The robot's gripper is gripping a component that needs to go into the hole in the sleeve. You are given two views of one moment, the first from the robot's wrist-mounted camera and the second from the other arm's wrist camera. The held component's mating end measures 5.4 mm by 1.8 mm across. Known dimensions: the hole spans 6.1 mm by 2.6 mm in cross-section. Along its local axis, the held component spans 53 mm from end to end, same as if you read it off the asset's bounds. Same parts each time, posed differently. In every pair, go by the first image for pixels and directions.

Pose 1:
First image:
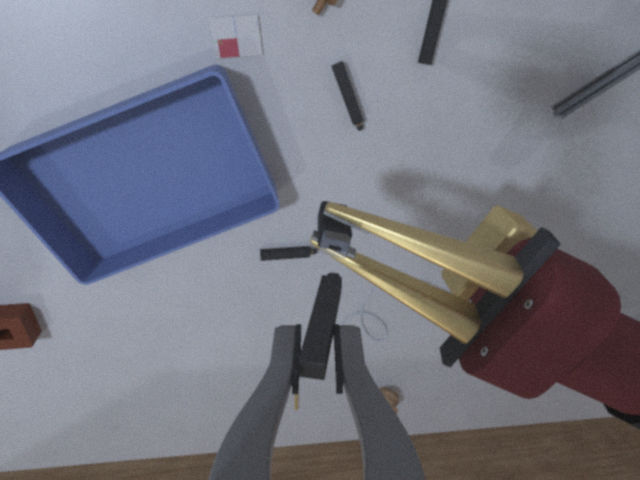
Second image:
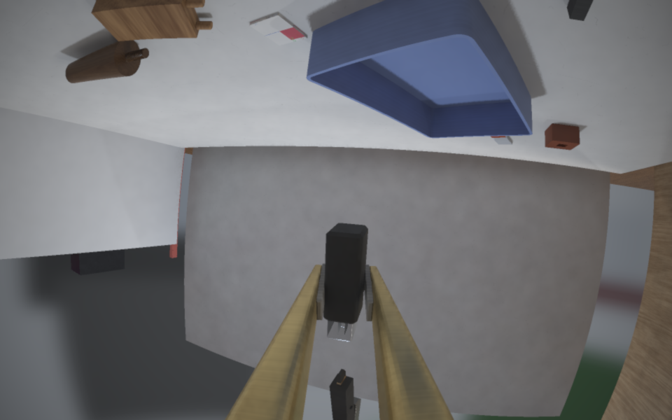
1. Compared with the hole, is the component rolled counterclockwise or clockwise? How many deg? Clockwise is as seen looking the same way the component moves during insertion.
12° counterclockwise

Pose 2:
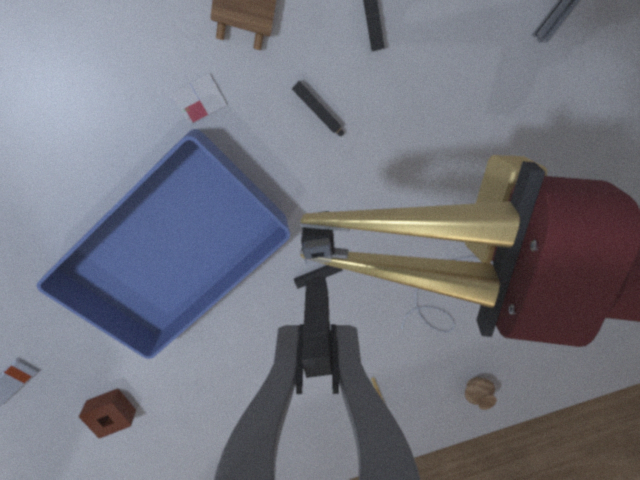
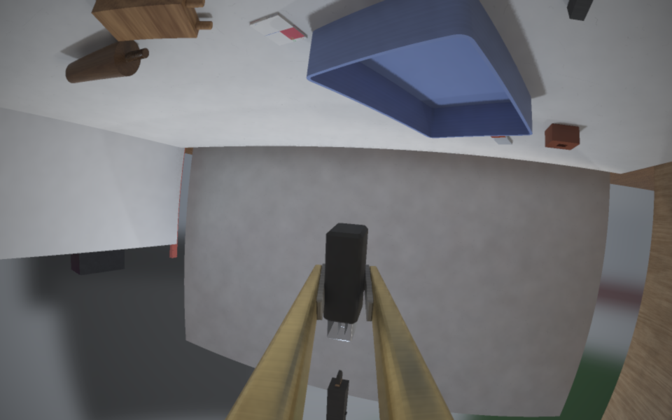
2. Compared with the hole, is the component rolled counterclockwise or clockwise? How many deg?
0°

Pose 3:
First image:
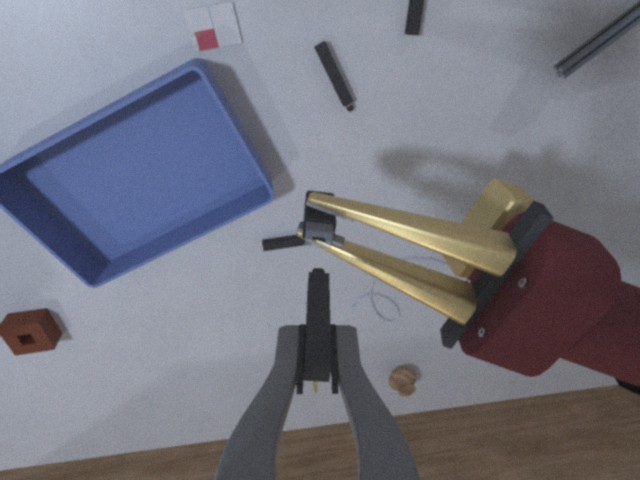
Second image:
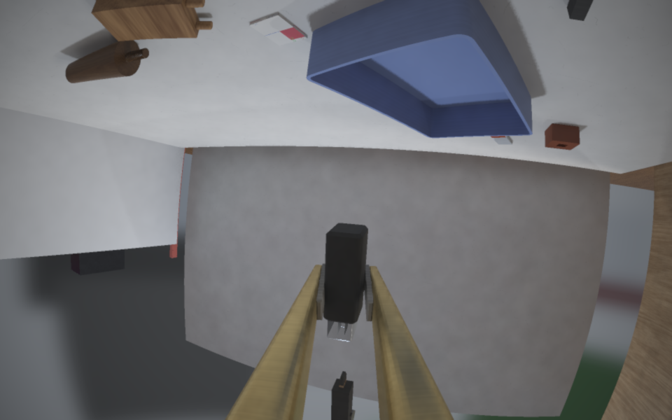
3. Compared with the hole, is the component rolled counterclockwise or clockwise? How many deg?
2° counterclockwise

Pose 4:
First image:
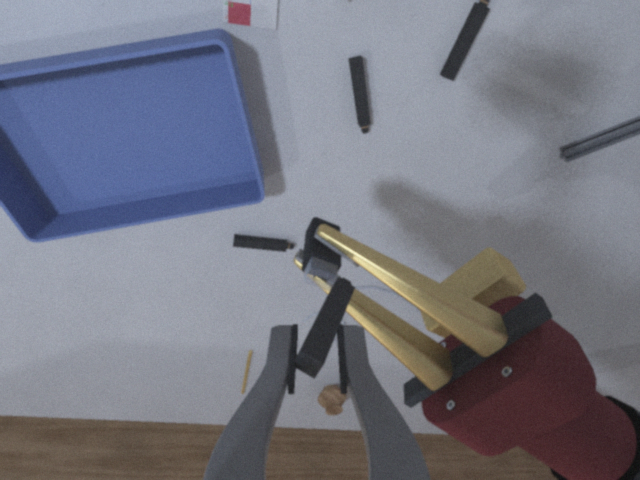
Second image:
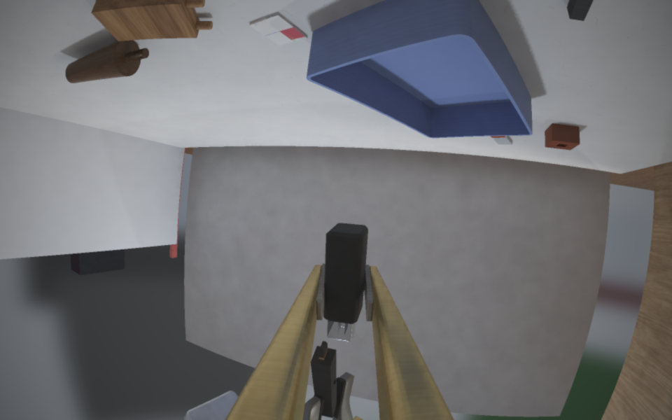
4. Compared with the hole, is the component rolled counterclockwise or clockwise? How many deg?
1° counterclockwise

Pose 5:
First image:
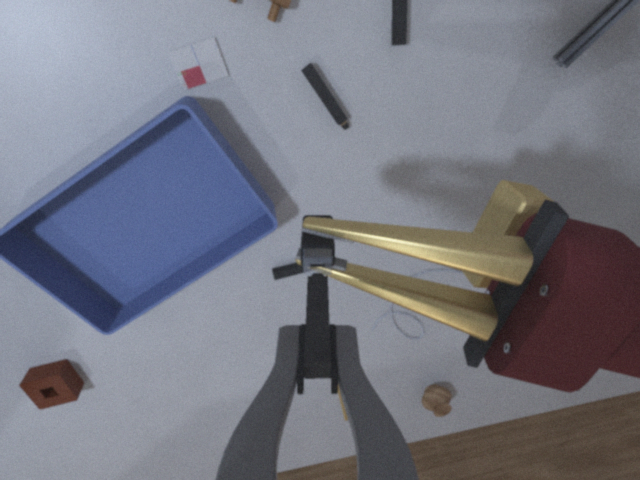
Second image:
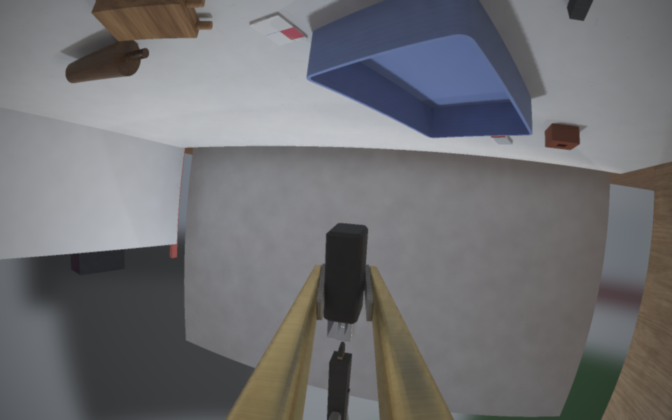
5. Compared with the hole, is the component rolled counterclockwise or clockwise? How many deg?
0°
